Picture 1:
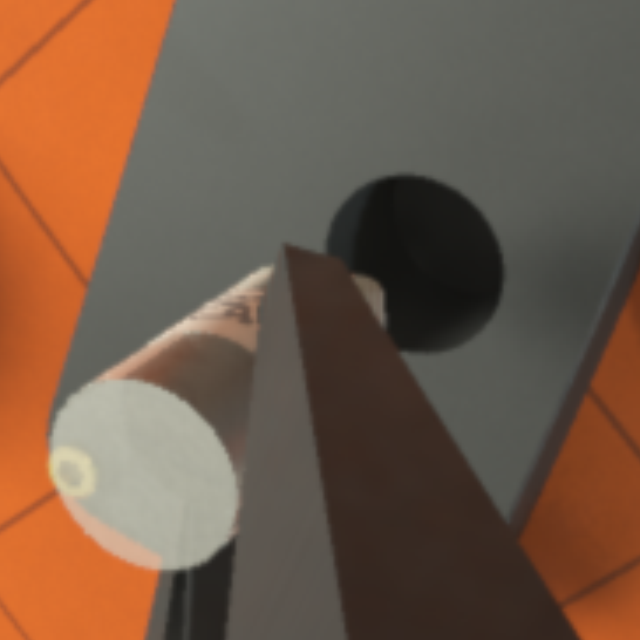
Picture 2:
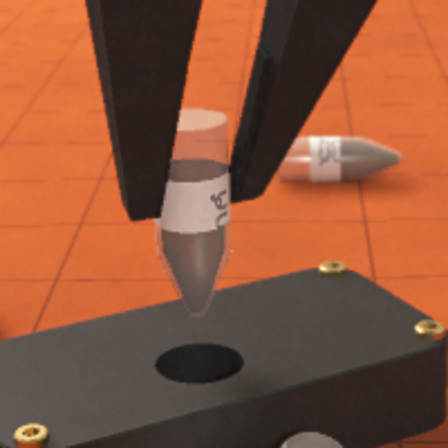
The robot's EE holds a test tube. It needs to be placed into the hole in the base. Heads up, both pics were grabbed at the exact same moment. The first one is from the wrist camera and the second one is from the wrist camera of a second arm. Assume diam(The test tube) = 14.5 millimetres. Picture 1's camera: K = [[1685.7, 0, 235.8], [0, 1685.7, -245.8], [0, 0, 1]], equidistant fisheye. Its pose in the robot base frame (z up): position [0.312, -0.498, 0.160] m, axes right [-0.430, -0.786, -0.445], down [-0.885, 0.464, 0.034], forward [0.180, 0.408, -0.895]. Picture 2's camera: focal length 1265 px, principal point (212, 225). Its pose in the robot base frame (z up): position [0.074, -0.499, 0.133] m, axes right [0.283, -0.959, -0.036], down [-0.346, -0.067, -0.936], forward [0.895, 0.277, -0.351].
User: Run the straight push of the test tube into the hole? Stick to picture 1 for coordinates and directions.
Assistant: Yes. It's lined up and straight, so push it straight in.
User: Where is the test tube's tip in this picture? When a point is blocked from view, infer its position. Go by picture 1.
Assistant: (364, 296)
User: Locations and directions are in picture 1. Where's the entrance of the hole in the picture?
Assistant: (413, 265)
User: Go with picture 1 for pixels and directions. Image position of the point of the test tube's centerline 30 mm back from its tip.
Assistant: (205, 425)
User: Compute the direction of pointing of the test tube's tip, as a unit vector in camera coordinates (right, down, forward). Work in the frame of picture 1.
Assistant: [0.44, -0.03, 0.90]
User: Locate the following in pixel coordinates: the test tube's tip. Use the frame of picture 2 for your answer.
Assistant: (196, 313)
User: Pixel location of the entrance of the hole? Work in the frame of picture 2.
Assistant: (199, 362)
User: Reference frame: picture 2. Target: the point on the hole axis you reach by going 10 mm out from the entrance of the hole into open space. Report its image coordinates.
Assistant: (197, 317)
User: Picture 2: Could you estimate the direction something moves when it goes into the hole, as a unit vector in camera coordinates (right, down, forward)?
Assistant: [0.04, 0.94, 0.35]
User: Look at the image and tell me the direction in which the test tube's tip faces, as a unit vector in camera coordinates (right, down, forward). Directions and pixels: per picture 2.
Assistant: [0.04, 0.94, 0.35]
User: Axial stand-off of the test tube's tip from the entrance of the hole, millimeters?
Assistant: 10.4 mm
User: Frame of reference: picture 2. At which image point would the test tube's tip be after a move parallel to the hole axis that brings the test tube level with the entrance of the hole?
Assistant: (198, 361)
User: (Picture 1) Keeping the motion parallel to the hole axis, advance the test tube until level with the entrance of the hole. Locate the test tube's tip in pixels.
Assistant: (406, 260)
